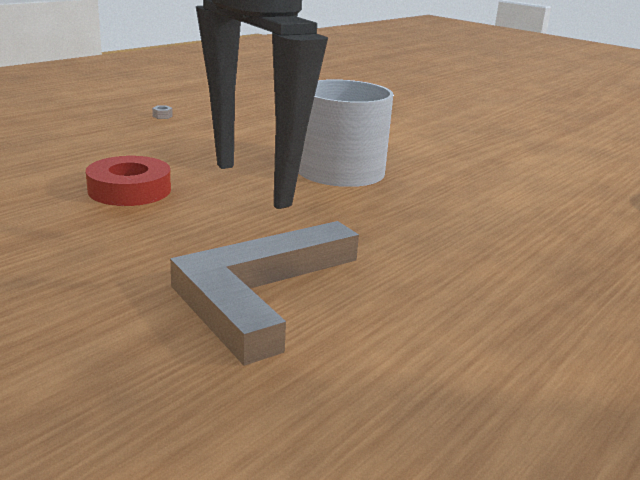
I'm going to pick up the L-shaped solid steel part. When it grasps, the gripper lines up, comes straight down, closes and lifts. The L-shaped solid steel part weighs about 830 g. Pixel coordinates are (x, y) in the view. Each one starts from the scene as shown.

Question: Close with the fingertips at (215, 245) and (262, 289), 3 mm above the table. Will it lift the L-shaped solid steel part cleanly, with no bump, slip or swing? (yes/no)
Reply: yes

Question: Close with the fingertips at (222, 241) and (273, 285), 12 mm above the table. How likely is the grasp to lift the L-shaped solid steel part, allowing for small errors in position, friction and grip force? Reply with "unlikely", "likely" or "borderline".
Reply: likely

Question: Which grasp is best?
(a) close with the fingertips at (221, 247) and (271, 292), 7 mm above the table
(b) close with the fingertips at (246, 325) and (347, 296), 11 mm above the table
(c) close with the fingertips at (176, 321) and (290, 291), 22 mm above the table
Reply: (a)

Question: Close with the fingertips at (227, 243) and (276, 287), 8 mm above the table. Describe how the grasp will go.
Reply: It's held firmly, and lifts cleanly.

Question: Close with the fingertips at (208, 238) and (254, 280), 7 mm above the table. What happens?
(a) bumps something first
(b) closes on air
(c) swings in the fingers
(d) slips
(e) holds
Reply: e
